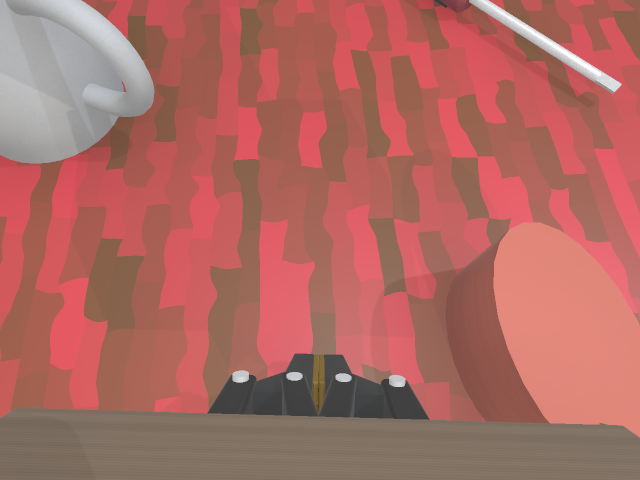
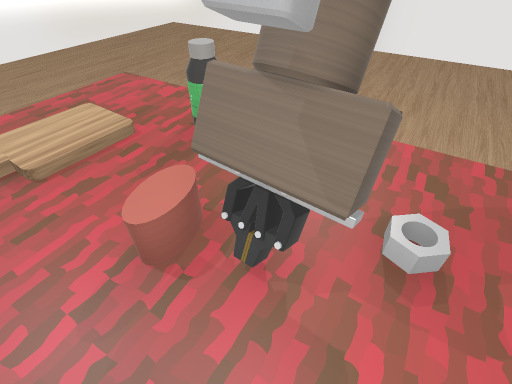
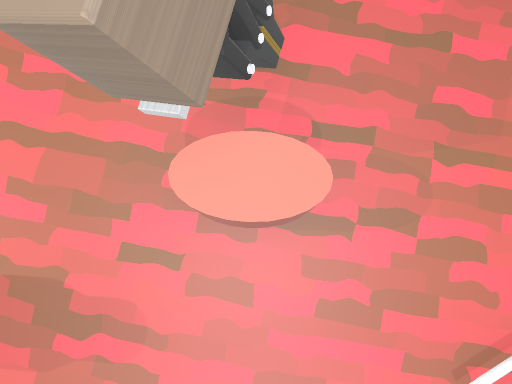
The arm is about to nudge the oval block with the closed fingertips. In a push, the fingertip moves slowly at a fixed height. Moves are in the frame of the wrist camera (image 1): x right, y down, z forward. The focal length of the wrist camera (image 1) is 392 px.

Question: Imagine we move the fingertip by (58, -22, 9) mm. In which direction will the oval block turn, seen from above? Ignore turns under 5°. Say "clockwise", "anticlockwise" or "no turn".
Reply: clockwise
